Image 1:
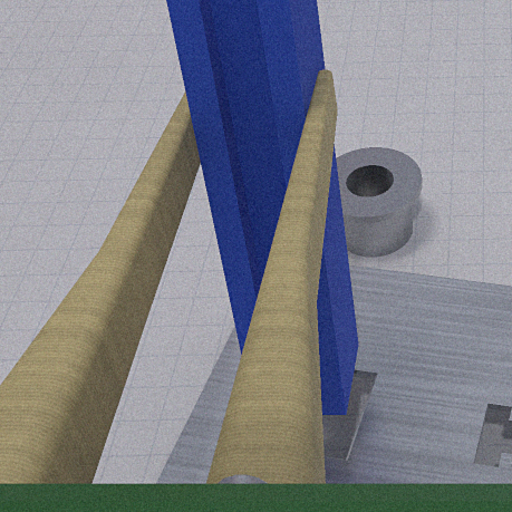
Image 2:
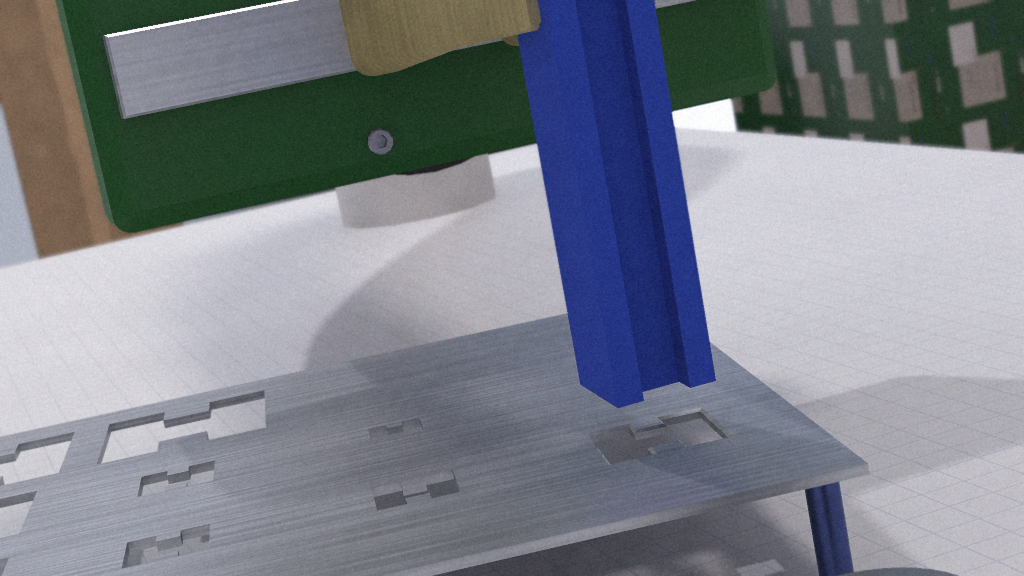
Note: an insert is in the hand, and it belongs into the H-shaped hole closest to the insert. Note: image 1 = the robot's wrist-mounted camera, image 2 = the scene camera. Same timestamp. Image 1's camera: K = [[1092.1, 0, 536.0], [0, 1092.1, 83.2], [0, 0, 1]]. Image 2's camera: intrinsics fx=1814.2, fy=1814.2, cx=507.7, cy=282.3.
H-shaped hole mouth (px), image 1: (312, 407)
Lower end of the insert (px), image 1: (308, 378)
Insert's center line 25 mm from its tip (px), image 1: (291, 280)
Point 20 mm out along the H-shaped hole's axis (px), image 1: (299, 338)
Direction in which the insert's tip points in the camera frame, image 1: [-0.01, 0.82, 0.57]
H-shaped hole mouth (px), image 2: (657, 434)
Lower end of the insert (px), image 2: (646, 382)
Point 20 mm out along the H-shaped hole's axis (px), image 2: (634, 312)
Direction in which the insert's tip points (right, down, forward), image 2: [0.18, 0.96, 0.23]
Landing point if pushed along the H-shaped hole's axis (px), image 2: (656, 435)
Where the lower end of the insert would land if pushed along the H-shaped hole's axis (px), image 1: (313, 407)
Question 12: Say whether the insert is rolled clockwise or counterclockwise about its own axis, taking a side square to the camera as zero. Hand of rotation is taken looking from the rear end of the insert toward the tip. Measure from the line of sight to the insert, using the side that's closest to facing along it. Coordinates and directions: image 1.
Clockwise
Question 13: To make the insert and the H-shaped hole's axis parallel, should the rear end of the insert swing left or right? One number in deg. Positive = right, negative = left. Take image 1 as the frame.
-1
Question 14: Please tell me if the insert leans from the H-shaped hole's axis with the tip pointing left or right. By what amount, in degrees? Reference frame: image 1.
Left, 1 deg
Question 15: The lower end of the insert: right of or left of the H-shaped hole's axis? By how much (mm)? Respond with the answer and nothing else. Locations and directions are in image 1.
Right, 0.2 mm
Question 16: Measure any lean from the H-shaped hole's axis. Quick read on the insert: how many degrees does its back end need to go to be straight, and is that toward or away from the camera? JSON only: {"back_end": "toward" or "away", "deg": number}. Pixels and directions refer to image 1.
{"back_end": "toward", "deg": 2}
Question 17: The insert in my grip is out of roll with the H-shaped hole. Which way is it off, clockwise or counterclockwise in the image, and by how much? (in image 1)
Counterclockwise, by 10°.
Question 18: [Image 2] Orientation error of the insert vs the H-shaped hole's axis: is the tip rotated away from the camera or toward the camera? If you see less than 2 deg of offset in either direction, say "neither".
Away
